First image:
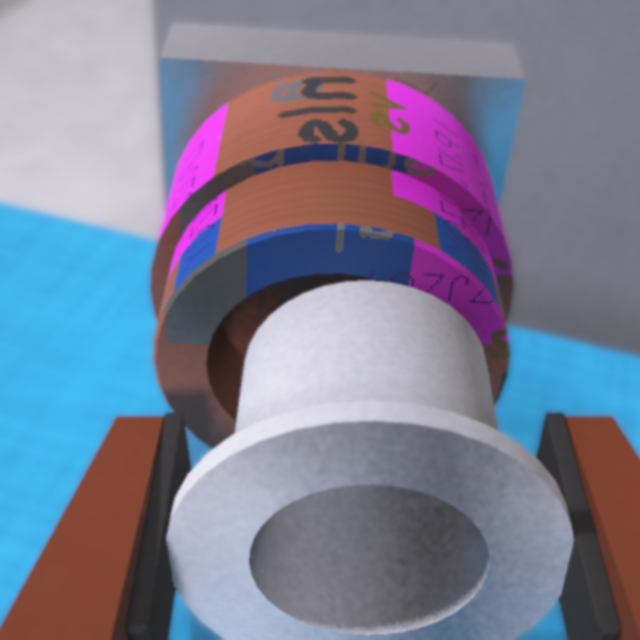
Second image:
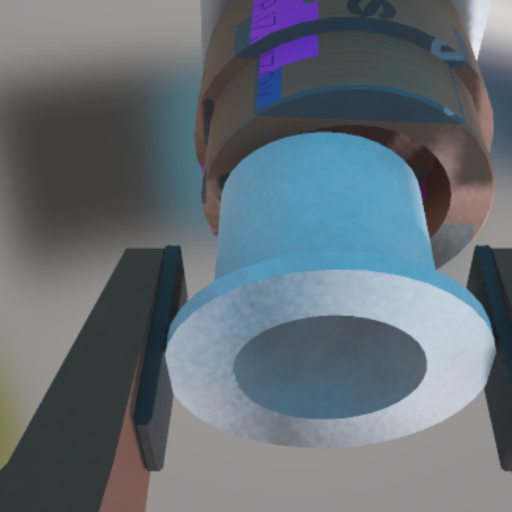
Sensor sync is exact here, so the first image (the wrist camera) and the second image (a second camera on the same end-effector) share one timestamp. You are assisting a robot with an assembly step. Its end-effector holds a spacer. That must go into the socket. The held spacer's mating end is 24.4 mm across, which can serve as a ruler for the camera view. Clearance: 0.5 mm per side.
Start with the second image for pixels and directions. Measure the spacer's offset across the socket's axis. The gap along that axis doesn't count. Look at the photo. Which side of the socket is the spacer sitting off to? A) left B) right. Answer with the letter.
A
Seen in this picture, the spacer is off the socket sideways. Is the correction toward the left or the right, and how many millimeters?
Toward the right, 3.4 mm
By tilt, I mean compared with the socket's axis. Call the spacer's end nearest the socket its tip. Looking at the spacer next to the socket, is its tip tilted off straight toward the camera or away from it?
Its tip is tilted off toward the camera.
